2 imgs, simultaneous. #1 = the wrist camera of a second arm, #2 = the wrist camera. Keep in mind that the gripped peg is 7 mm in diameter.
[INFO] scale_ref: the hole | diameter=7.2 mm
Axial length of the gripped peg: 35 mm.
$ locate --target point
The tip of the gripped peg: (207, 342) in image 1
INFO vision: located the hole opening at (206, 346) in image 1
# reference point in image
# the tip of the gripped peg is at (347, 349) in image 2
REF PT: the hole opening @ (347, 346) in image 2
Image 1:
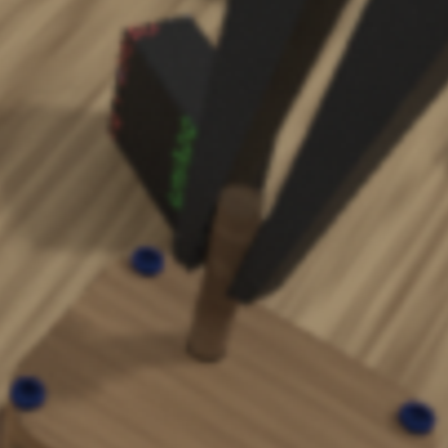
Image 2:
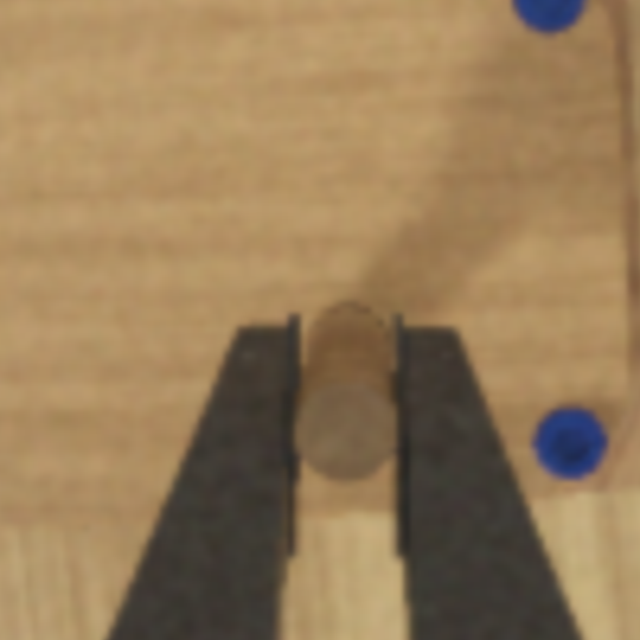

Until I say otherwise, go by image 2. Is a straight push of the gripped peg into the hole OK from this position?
Yes. It's lined up and straight, so push it straight in.
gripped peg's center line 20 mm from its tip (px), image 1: (226, 265)
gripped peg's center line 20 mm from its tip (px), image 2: (346, 392)
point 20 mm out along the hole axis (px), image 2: (347, 389)
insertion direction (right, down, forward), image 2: [0.01, 0.09, 1.00]
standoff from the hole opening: 1.0 mm
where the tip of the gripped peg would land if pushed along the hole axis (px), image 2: (347, 347)
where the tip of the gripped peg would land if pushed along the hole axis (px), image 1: (206, 346)
